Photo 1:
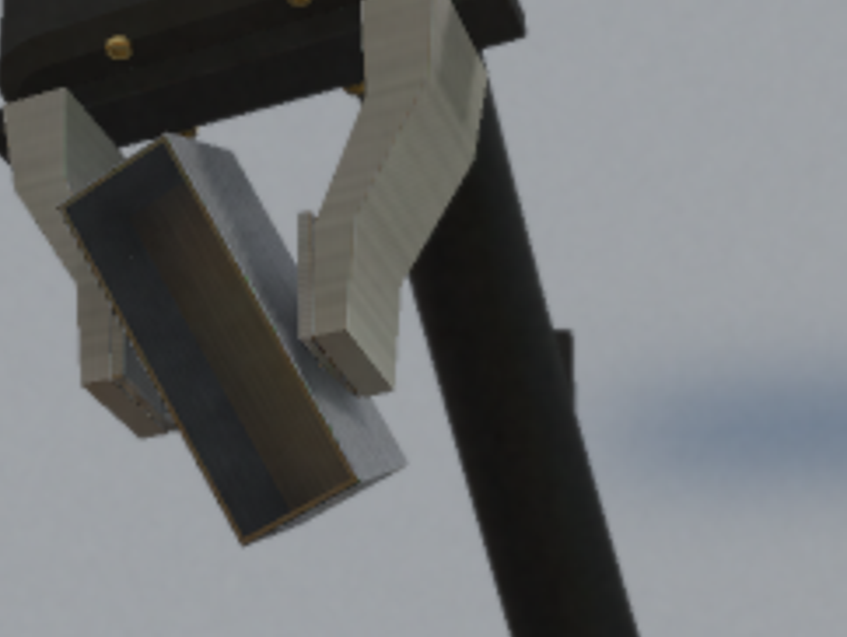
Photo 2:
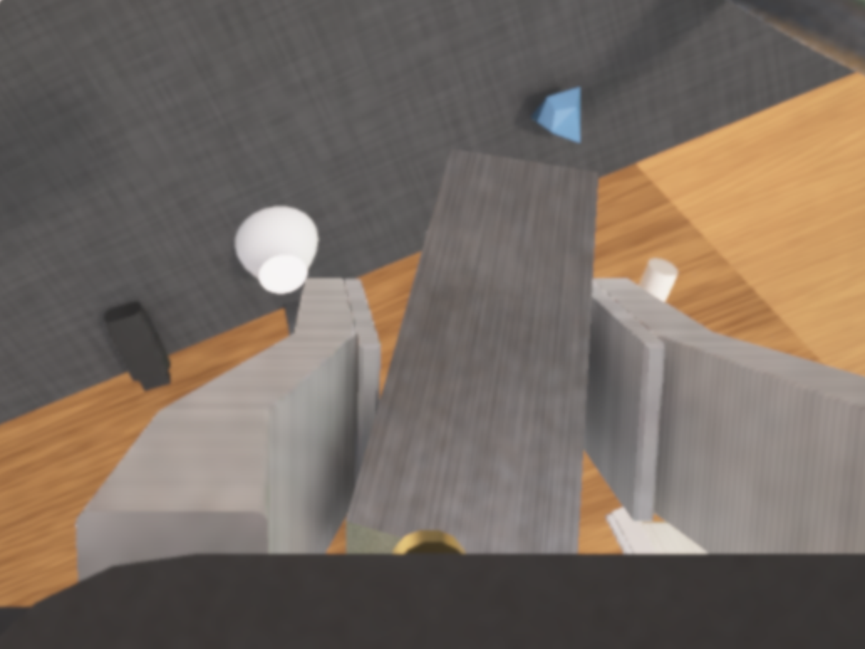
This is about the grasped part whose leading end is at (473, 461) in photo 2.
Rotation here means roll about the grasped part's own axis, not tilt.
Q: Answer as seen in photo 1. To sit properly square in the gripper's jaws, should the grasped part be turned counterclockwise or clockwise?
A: Clockwise

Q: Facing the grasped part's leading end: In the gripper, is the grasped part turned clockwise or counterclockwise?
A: Counterclockwise

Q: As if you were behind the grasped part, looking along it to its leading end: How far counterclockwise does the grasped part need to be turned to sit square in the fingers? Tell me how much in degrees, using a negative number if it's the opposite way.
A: 19

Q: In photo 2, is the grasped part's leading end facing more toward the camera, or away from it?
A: Away
